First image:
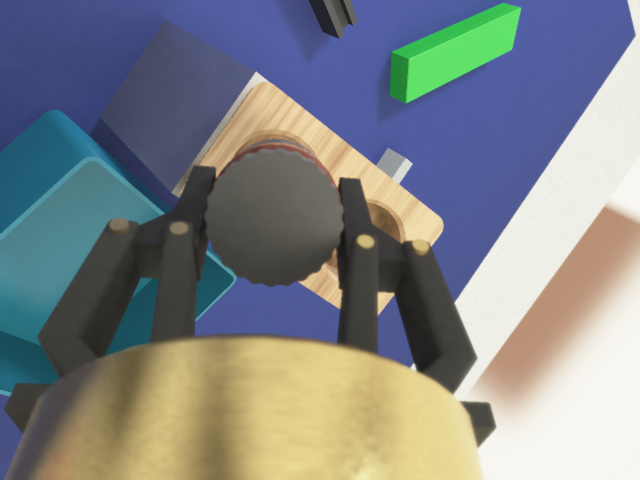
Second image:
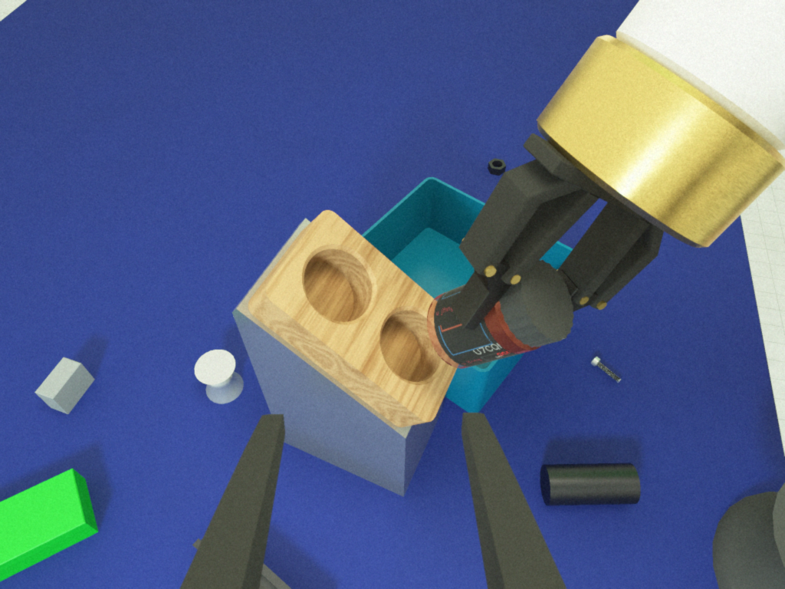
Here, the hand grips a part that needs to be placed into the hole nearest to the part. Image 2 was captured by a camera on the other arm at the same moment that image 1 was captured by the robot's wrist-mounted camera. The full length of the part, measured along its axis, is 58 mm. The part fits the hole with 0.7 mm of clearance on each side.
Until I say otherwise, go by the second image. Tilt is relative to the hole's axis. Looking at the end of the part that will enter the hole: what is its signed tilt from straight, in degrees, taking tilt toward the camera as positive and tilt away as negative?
7°
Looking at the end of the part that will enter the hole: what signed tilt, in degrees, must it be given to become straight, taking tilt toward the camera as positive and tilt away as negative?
-7°
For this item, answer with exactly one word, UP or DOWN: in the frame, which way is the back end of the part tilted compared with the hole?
DOWN
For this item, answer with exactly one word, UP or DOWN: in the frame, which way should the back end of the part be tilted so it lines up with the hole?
UP
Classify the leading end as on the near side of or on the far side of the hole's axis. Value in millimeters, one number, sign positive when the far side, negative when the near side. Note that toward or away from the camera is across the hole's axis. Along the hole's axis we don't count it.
1.7
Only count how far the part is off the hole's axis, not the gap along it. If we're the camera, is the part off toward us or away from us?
away from us
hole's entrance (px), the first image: [273, 179]
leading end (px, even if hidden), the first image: [277, 189]
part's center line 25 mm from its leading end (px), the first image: [276, 200]
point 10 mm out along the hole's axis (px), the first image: [275, 182]
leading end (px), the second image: [452, 331]
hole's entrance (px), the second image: [414, 344]
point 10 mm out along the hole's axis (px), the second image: [425, 340]
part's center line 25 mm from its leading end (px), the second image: [490, 318]
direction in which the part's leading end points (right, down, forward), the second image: [-0.64, 0.28, 0.72]
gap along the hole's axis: 31.1 mm
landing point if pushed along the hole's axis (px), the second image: [417, 345]
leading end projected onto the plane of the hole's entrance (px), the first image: [269, 179]
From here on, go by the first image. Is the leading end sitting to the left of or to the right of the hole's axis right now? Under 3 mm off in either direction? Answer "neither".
neither
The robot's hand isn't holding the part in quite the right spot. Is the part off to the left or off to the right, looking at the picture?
It's off to the left.
